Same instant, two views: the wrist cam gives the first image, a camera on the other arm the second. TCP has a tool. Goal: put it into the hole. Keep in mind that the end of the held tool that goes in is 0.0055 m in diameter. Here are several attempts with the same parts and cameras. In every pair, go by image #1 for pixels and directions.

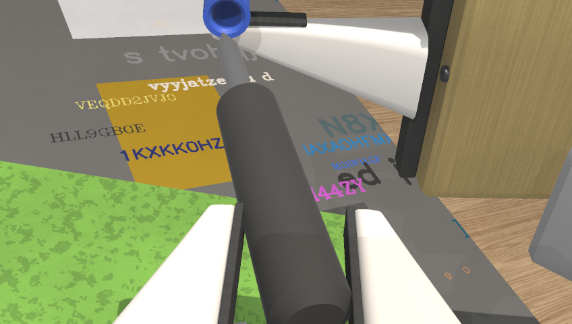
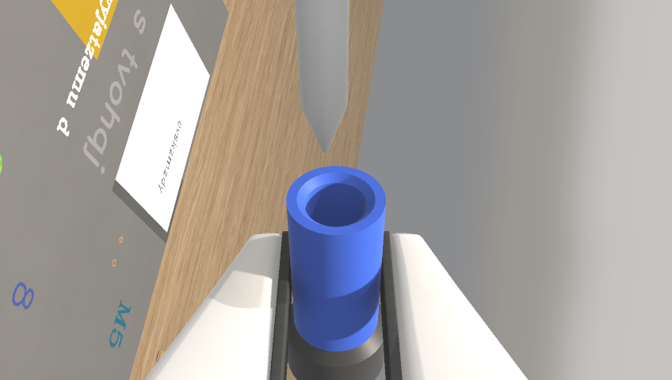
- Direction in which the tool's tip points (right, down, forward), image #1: [-0.22, -0.62, 0.76]

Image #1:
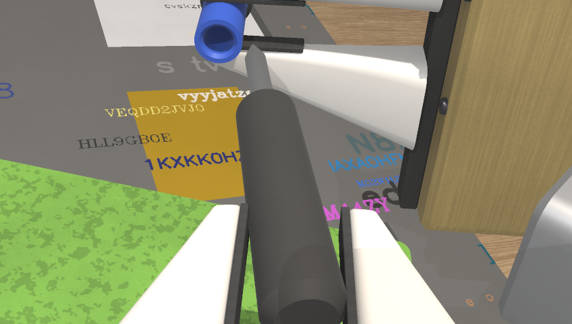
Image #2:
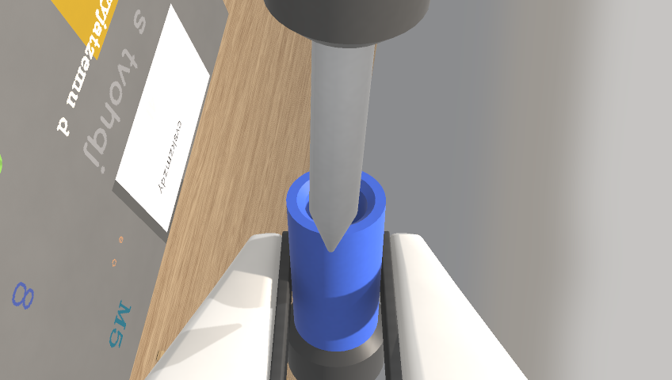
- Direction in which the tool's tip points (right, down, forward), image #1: [-0.13, -0.58, 0.80]

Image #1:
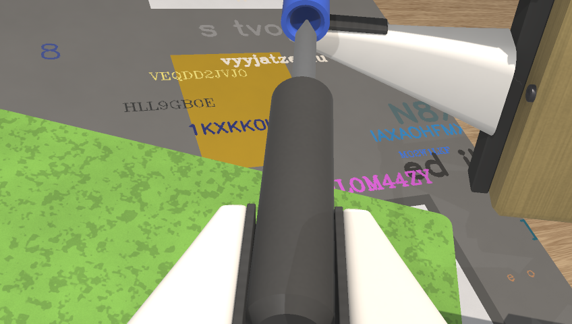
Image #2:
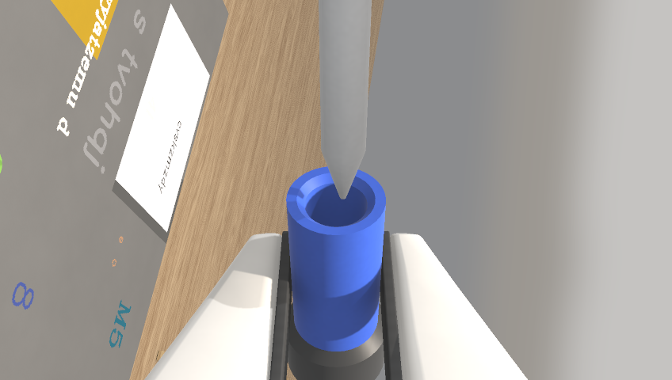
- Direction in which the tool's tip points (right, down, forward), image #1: [0.05, -0.66, 0.75]

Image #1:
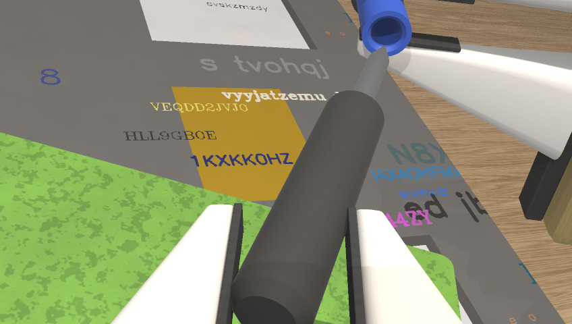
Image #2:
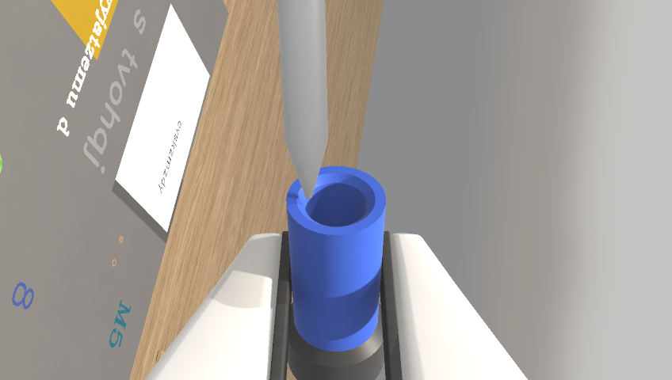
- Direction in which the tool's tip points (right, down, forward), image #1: [0.31, -0.57, 0.76]
